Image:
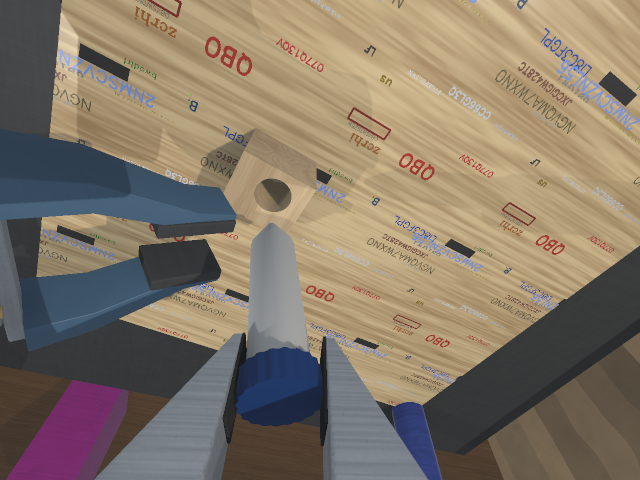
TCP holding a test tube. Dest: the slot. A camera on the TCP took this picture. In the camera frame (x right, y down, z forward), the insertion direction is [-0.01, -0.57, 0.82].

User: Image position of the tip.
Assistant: [271, 227]
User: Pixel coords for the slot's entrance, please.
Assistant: [272, 195]
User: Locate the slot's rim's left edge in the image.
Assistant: [254, 191]
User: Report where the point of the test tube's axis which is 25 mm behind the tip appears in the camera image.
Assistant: [273, 253]
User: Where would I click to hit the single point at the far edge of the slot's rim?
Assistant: [269, 211]
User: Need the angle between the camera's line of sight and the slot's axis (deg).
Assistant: 28
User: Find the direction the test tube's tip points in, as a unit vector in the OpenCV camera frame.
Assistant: [-0.15, -0.56, 0.81]
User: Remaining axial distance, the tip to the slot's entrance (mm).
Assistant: 31.9 mm
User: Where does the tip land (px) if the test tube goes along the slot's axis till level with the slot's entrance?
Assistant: [277, 200]
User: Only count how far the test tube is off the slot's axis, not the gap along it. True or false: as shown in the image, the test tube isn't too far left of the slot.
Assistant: True
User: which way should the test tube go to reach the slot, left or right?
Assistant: left
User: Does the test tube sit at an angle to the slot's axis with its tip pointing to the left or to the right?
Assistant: left
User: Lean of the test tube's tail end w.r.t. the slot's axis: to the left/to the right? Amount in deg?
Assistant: 8° right
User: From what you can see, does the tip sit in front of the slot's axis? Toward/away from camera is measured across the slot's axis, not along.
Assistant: no
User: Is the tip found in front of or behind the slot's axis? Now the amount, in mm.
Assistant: 2.7 mm behind
